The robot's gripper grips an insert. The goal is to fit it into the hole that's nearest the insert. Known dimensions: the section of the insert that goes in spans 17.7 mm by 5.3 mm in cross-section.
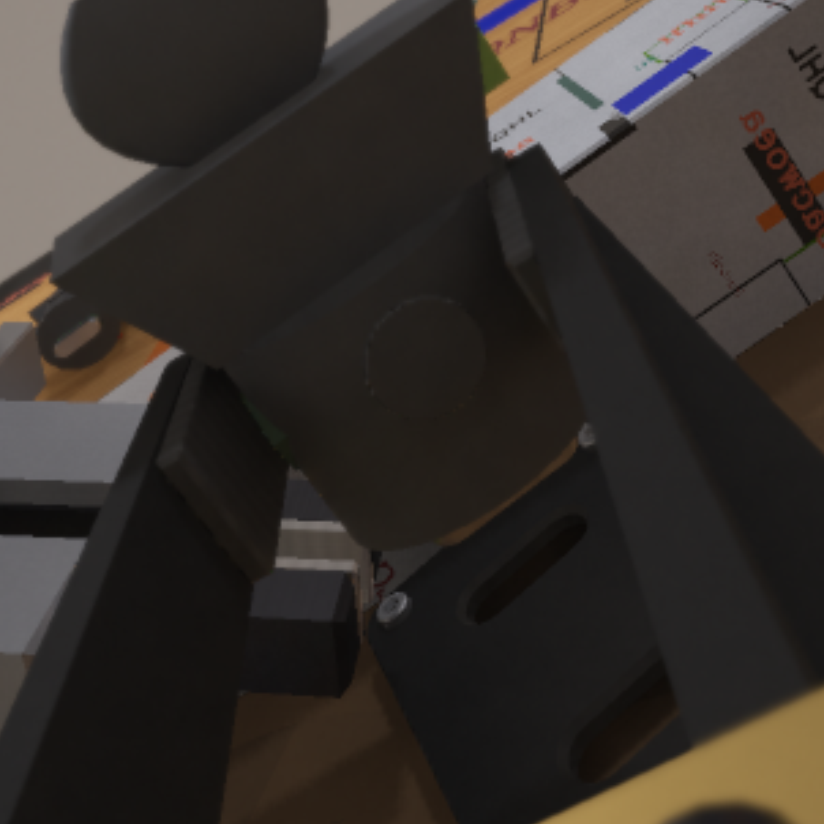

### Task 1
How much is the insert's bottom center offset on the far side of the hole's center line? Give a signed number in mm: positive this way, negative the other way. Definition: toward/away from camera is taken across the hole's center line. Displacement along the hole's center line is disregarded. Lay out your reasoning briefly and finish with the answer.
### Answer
Bottom at x=506, y=489, hole at x=640, y=702
Gap along the axis ≈ 30.0 mm
Pushed straight in, it lands at x=665, y=689
Its miss has a component of 7.2 px nearer to the camera
Scale that way ≈ 7.04 px/mm
Offset = 7.2 / 7.04 = 1.0 mm
Answer: -1.0

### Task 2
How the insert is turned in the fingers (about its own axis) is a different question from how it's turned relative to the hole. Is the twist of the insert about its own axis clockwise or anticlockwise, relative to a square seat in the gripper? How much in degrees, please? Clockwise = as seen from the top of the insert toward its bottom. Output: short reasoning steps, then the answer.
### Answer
Across its bottom, its midline runs from x=437, y=542 to x=573, y=438
Square in the fingers, that would run from x=433, y=528 to x=581, y=449
So it's rolled about 17° anticlockwise
Answer: anticlockwise, 17 degrees

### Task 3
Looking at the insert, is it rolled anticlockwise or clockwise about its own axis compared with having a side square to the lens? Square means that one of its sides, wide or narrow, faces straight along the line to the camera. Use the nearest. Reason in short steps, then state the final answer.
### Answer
Across its bottom, its midline runs from x=437, y=542 to x=573, y=438
Square to the camera, that would run from x=436, y=539 to x=575, y=439
So it's rolled about 3° anticlockwise
Answer: anticlockwise
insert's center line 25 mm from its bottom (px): x=366, y=288
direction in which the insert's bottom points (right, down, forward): [0.54, 0.80, 0.28]
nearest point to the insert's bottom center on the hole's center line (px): x=479, y=504
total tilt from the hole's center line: 3 degrees
